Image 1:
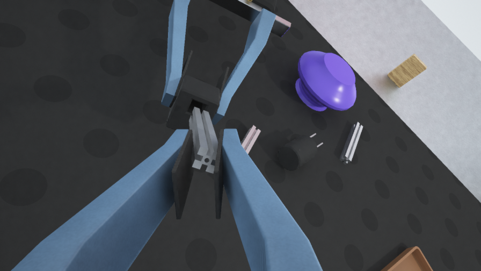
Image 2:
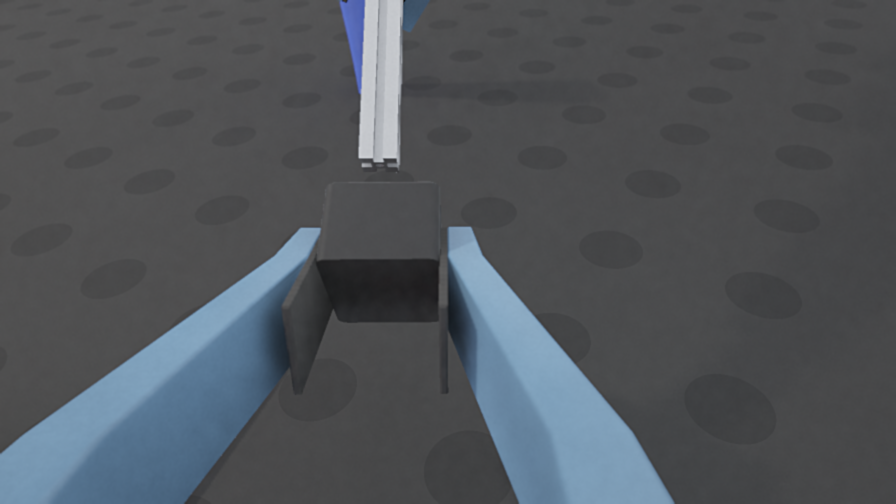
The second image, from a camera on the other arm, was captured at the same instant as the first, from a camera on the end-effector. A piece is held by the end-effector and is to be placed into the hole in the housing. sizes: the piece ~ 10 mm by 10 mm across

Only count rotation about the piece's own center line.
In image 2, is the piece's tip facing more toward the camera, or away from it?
Toward
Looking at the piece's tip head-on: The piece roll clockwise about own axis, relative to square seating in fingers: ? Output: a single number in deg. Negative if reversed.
-24
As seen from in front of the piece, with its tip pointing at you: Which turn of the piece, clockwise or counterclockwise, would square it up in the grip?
Clockwise
